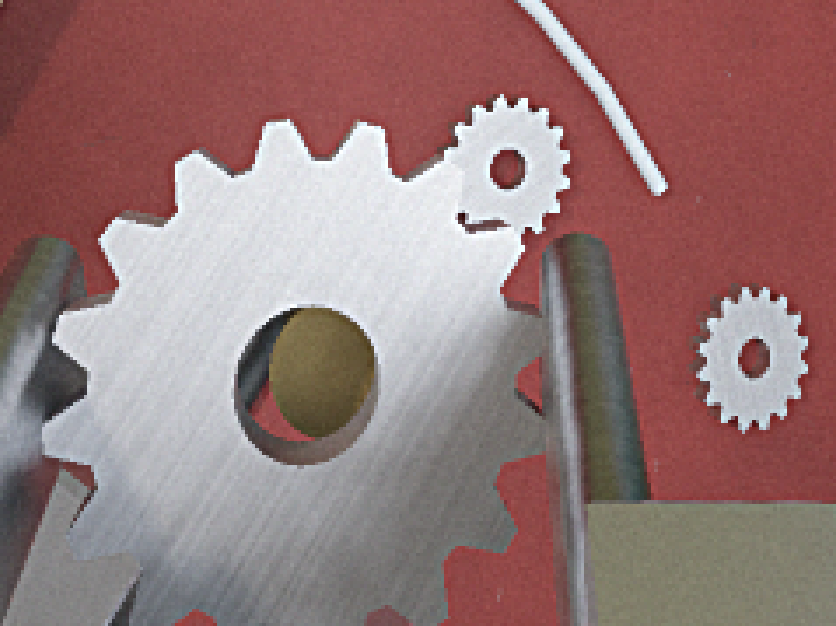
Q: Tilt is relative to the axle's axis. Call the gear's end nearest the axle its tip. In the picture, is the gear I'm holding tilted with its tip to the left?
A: Yes
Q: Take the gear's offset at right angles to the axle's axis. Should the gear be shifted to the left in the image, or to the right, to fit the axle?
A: It should be shifted to the right.
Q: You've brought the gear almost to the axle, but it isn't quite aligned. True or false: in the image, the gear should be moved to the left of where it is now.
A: False
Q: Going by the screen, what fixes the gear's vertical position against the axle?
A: Bring it lower
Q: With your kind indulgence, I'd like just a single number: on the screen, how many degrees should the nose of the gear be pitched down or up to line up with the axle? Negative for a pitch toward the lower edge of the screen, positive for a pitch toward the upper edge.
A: -6°
